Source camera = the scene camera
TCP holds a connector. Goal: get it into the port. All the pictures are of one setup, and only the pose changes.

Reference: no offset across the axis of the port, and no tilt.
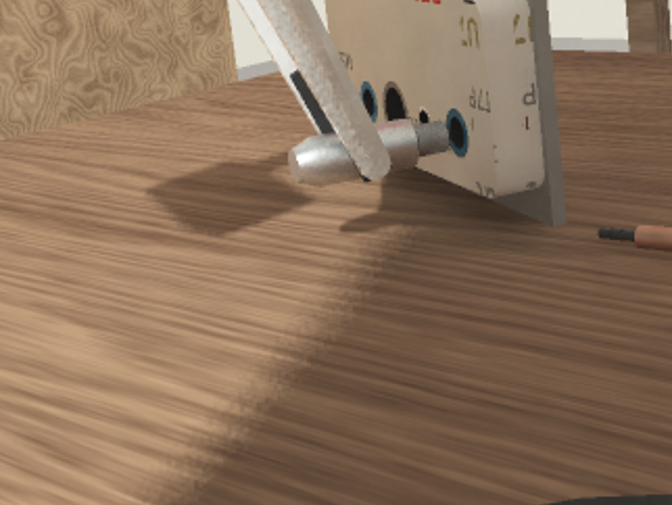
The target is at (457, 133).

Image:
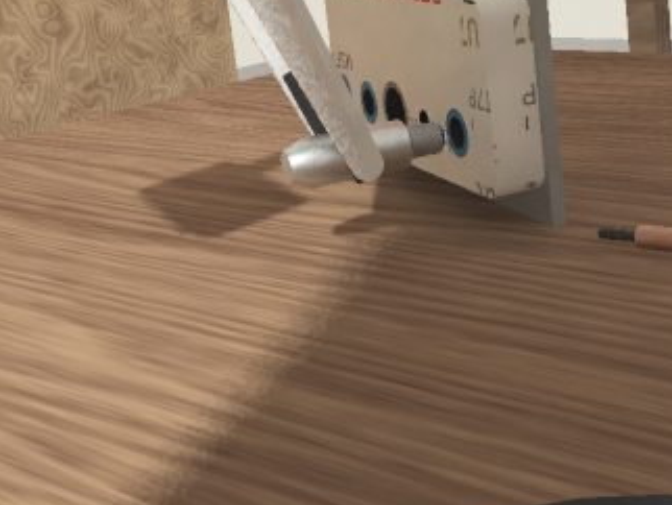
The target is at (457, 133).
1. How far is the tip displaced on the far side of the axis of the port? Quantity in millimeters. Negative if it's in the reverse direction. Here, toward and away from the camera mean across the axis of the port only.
0.0
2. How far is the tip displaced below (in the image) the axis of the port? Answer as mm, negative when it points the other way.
0.0
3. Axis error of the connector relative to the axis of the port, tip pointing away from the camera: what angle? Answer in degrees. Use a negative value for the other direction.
0
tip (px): (440, 136)
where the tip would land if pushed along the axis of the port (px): (457, 133)

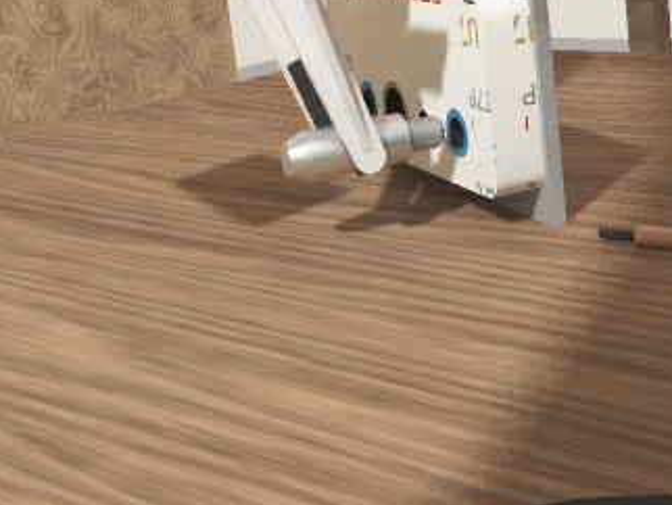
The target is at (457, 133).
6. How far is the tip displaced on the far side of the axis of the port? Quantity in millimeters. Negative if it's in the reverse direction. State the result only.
-0.4
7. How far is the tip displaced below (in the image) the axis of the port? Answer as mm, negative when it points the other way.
-2.0
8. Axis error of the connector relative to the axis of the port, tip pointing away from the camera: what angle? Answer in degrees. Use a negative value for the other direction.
0
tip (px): (439, 130)
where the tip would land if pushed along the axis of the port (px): (456, 127)

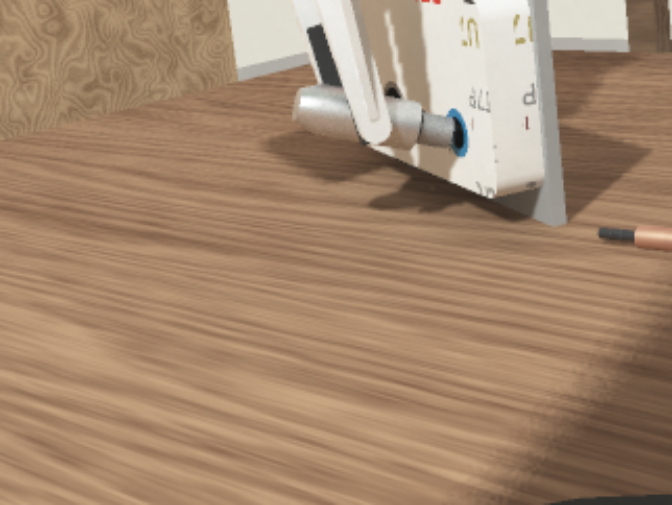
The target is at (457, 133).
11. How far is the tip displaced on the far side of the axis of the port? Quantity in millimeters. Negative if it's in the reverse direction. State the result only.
0.2
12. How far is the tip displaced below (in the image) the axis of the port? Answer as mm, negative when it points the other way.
0.0
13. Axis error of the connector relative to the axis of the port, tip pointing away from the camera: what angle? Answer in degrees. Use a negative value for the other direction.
-5
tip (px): (452, 133)
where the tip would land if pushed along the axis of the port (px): (456, 132)

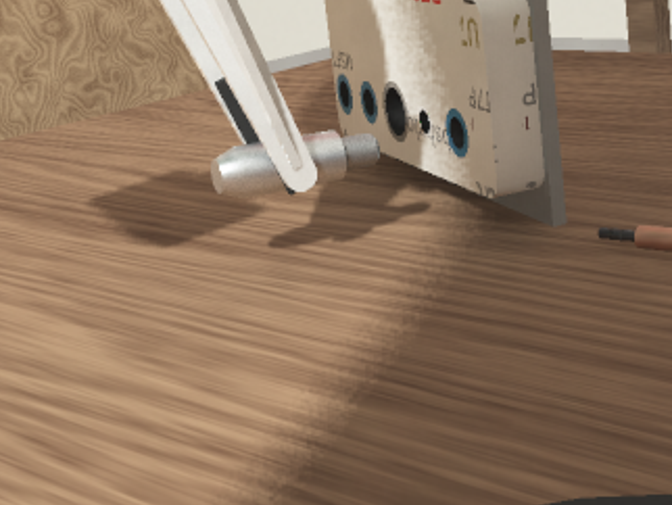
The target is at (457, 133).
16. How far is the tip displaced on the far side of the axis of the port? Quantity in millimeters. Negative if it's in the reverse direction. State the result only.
4.4
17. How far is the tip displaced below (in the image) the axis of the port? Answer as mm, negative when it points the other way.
-0.4
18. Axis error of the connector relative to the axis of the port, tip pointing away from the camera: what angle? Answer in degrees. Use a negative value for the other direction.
3
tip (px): (375, 148)
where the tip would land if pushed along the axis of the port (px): (451, 132)

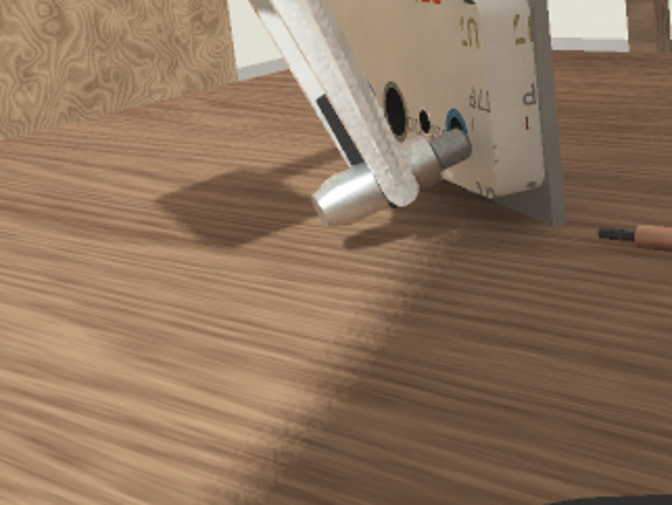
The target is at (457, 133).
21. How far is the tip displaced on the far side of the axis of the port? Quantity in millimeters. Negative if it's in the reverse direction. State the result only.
-9.9
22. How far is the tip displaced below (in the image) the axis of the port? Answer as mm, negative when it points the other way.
3.2
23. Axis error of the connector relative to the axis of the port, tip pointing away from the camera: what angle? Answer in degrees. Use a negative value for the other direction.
-7
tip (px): (466, 141)
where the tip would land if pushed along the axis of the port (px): (470, 140)

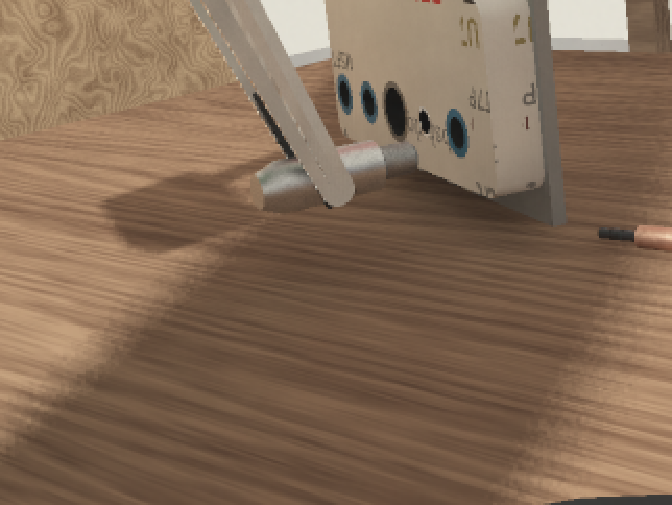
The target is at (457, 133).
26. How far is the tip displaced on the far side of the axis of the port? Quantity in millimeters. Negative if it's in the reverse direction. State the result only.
-7.3
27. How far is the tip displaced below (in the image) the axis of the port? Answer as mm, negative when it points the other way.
4.6
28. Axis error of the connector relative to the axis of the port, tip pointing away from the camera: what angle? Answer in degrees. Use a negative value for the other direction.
4
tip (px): (413, 156)
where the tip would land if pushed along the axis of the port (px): (468, 144)

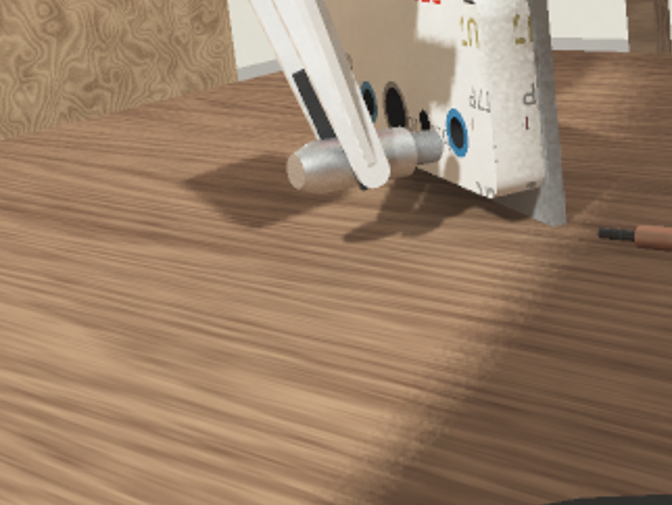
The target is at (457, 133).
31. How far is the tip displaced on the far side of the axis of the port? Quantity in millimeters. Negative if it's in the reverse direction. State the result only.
-1.2
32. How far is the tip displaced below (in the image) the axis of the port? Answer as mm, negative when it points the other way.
2.7
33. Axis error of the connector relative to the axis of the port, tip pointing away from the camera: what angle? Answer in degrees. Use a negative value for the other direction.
12
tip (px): (437, 145)
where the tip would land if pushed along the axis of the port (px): (460, 140)
